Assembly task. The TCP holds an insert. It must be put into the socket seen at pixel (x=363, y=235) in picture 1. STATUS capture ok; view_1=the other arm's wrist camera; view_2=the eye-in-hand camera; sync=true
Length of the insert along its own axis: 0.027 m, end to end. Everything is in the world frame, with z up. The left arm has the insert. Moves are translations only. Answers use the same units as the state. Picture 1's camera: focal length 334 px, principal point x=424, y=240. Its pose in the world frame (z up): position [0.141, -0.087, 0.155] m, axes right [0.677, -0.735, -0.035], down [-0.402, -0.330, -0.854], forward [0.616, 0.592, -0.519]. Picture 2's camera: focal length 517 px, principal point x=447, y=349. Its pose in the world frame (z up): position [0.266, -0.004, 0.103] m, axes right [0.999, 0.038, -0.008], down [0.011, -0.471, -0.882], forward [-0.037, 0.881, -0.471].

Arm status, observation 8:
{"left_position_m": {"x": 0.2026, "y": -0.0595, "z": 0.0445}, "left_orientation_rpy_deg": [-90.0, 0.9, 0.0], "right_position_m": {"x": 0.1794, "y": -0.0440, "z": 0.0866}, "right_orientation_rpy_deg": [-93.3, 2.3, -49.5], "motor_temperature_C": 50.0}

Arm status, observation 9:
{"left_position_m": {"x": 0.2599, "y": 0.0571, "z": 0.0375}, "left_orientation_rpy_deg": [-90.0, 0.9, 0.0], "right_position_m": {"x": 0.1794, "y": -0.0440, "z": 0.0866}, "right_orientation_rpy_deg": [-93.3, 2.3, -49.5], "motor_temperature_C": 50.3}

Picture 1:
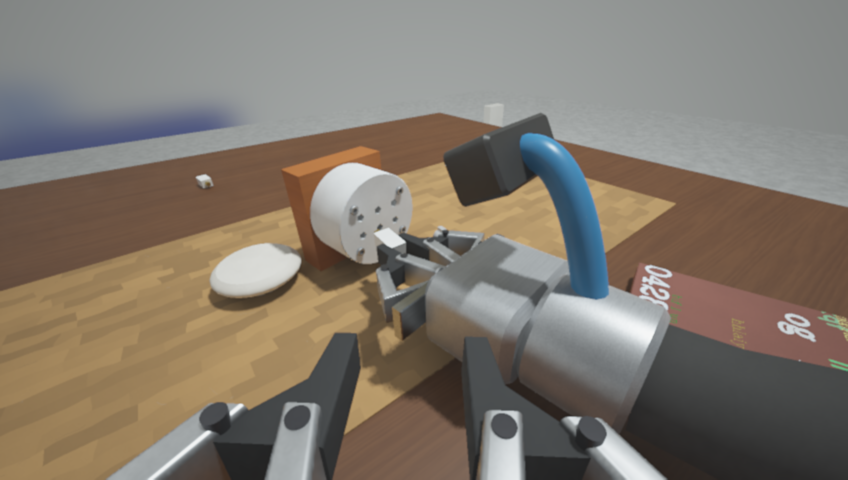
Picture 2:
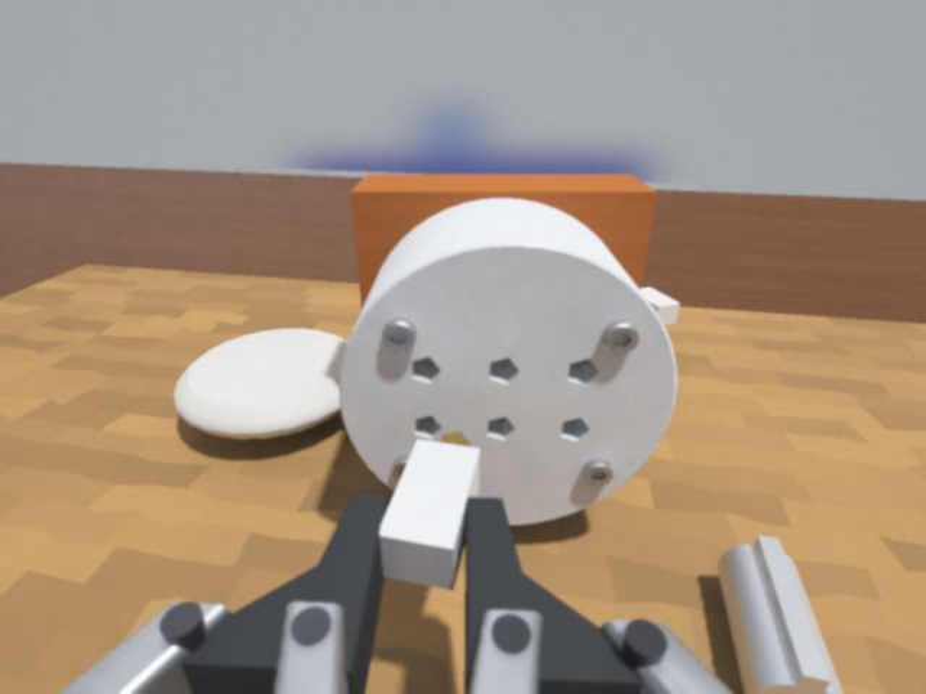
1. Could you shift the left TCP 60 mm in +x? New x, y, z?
{"x": 0.3199, "y": 0.0571, "z": 0.0375}
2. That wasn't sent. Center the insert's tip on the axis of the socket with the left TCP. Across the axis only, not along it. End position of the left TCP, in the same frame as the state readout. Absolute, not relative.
{"x": 0.2536, "y": 0.0571, "z": 0.0348}
